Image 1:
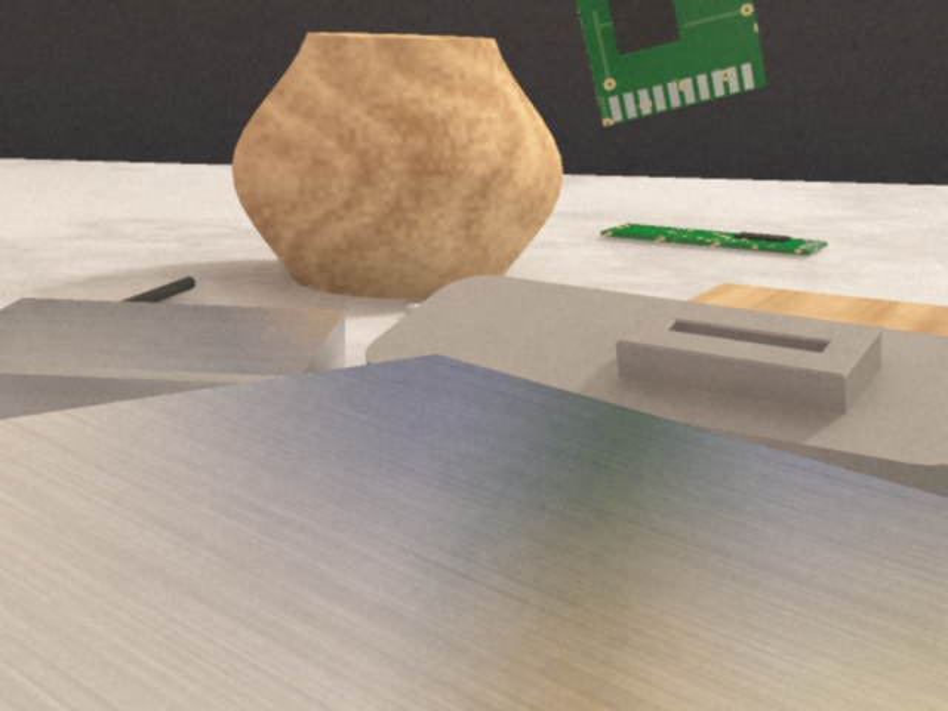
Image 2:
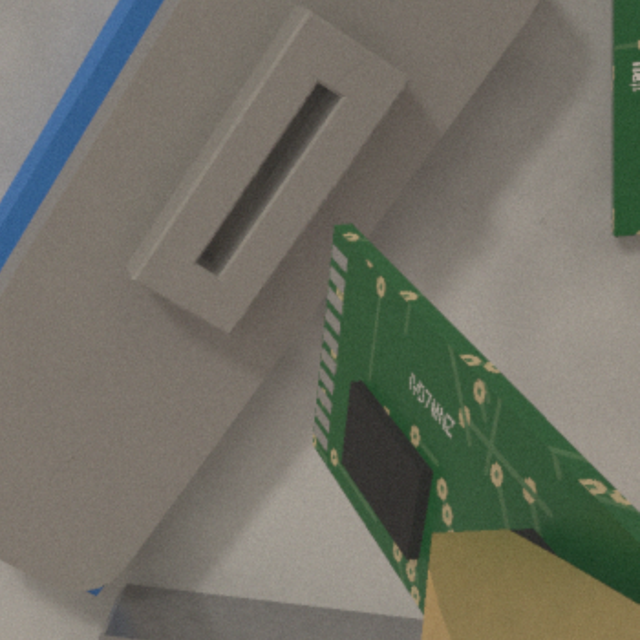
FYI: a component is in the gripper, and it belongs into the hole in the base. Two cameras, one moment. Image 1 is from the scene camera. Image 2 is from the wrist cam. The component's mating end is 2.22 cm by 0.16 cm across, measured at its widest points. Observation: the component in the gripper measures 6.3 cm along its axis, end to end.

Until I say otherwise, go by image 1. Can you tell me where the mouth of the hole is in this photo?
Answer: [745, 334]
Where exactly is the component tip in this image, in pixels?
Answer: [684, 104]
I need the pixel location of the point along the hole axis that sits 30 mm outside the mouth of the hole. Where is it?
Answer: [733, 138]
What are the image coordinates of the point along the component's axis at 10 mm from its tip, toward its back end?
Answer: [671, 36]
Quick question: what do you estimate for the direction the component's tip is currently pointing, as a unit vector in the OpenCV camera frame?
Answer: [0.24, 0.81, 0.54]
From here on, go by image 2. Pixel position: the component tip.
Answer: [330, 338]
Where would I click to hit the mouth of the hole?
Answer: [267, 183]
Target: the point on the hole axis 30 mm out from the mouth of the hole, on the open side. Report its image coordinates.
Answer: [331, 256]
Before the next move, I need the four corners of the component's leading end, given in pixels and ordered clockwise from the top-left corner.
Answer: [333, 224], [351, 222], [327, 441], [311, 443]
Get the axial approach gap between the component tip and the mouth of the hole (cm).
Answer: 3.54
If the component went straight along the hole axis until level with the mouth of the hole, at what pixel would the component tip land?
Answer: [256, 236]
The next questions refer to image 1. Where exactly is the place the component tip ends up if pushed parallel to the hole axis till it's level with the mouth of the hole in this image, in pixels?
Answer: [702, 337]
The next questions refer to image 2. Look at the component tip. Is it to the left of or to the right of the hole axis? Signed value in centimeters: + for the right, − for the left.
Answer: -0.06
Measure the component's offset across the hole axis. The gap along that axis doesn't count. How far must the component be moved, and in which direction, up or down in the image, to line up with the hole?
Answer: 6.2 mm up
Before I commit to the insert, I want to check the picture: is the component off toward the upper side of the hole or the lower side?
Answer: It's off toward the lower side in the picture.
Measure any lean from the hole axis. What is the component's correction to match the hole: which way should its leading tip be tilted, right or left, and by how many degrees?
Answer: Right, 6.3 degrees
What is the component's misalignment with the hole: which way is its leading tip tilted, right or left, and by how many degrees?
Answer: Left, 6.3 degrees
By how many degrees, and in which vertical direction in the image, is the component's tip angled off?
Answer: 5.9° up
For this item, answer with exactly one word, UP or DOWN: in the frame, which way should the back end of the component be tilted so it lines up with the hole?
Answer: UP
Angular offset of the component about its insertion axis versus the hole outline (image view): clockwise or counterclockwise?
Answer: counterclockwise
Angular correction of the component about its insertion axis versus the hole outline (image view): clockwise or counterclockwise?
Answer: clockwise
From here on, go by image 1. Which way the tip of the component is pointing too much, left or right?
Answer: It points too much to the right.
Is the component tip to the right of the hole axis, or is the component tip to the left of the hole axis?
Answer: Left
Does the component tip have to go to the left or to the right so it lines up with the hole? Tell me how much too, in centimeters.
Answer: 0.62 cm right
